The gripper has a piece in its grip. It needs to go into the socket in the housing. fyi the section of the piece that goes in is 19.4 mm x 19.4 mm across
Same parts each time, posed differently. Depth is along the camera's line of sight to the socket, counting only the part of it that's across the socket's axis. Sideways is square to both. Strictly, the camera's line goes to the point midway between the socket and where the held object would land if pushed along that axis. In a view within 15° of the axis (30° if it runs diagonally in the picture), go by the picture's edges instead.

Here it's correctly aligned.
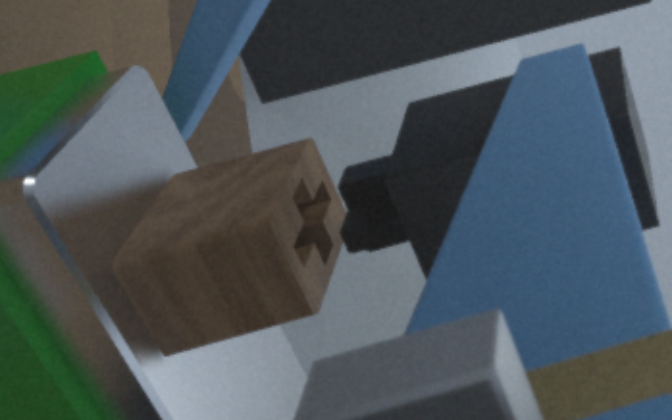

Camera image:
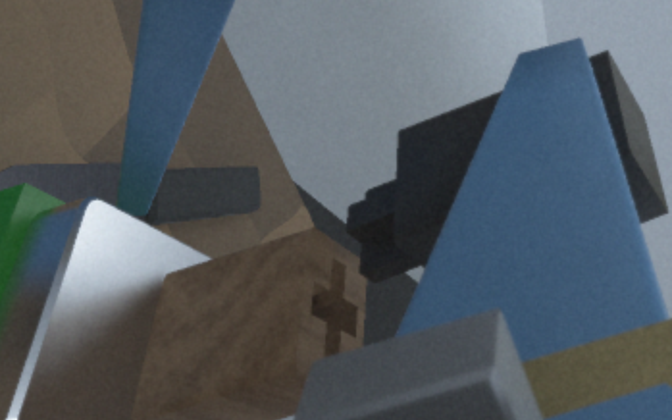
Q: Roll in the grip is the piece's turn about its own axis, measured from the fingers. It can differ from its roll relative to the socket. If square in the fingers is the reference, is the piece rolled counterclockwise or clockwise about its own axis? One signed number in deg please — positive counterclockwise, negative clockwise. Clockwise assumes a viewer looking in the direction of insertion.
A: 20.5
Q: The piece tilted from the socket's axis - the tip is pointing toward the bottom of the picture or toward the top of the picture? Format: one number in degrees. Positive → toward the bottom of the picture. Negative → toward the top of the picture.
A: 3.5
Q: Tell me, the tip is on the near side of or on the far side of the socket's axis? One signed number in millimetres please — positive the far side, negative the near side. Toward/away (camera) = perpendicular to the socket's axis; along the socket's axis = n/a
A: 5.2
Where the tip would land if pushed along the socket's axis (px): (340, 245)
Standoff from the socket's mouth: 6.5 mm

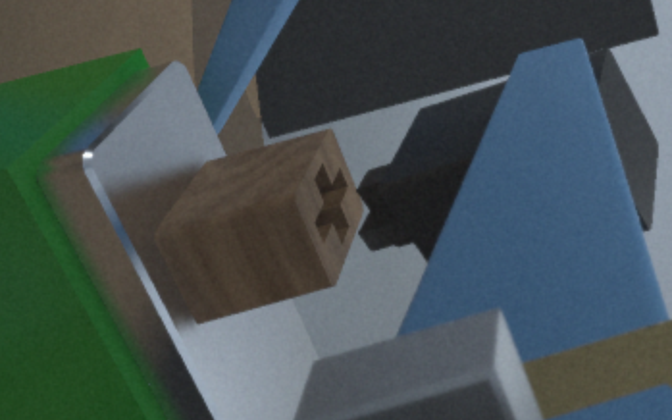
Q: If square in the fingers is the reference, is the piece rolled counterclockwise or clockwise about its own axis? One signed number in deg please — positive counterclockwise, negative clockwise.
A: 1.0
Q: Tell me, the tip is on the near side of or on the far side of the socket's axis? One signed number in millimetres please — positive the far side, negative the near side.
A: -3.7
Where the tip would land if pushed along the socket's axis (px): (327, 224)
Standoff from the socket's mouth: 12.9 mm
